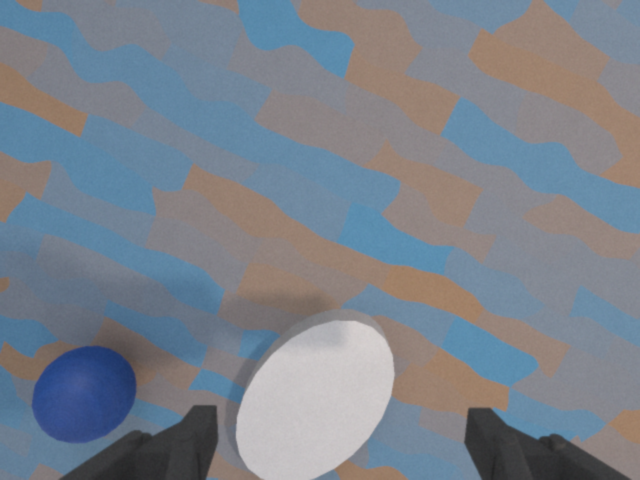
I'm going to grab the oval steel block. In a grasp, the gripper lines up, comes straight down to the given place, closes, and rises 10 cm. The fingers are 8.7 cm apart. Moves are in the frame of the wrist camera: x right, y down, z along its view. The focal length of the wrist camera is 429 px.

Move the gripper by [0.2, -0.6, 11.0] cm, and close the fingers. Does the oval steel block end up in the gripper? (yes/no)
no

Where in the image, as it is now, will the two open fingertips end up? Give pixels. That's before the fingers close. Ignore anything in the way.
[264, 336] and [407, 338]
